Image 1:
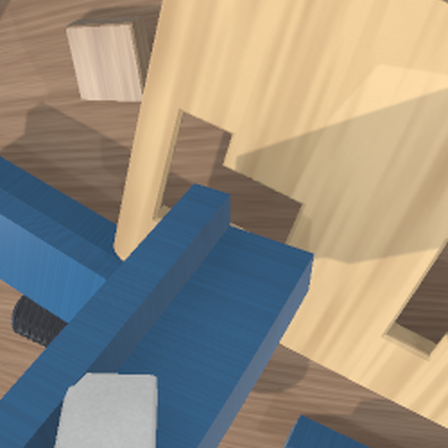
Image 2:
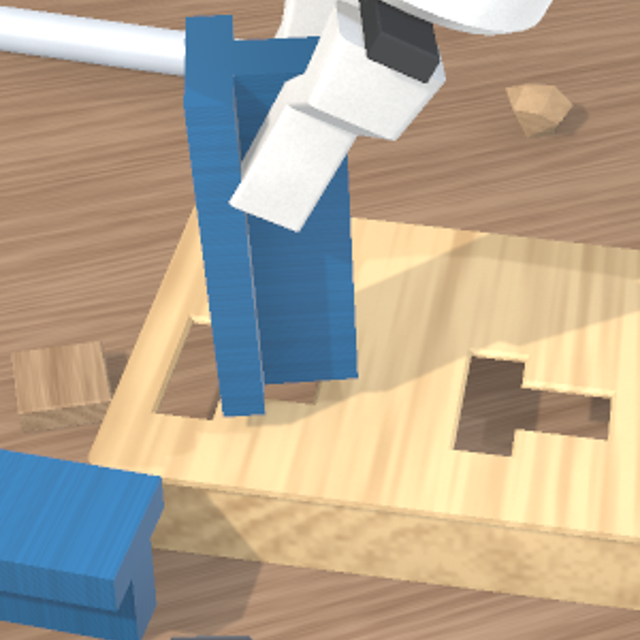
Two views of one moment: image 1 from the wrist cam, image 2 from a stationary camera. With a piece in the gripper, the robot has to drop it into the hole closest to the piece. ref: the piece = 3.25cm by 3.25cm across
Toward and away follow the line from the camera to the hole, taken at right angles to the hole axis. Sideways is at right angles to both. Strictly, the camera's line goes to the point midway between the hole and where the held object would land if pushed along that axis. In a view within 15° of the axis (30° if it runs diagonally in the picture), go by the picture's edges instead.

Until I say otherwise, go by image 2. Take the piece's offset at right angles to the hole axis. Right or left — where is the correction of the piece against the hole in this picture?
Left

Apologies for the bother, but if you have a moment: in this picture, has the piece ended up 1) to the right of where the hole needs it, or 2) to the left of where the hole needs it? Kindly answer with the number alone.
1

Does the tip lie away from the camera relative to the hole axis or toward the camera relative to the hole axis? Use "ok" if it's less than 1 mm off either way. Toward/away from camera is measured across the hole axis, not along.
toward

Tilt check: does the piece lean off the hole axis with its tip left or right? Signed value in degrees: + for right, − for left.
+3

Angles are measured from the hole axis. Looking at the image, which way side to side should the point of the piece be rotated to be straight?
Left

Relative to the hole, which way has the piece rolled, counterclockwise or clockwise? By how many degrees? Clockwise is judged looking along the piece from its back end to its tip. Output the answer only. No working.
counterclockwise, 13°

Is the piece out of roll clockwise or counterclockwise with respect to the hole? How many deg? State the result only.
counterclockwise, 13°

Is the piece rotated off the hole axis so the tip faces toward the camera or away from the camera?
away

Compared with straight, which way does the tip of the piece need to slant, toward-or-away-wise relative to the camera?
Toward the camera

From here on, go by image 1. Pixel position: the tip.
[251, 252]

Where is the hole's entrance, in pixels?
[228, 198]

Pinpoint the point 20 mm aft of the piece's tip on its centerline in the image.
[216, 303]

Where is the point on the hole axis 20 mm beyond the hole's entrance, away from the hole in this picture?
[195, 240]

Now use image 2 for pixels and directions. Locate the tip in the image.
[289, 364]

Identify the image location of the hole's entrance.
[246, 371]

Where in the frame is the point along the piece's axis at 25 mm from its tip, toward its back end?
[283, 288]

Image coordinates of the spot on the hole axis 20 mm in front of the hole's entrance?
[244, 308]

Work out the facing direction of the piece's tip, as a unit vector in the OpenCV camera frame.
[0.00, 0.72, 0.69]

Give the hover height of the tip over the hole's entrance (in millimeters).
8.5 mm

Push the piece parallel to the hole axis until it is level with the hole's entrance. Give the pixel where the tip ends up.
[290, 390]

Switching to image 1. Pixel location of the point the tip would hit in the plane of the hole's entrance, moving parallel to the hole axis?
[263, 234]

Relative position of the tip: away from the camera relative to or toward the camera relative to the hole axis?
away

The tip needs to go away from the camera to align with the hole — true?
no
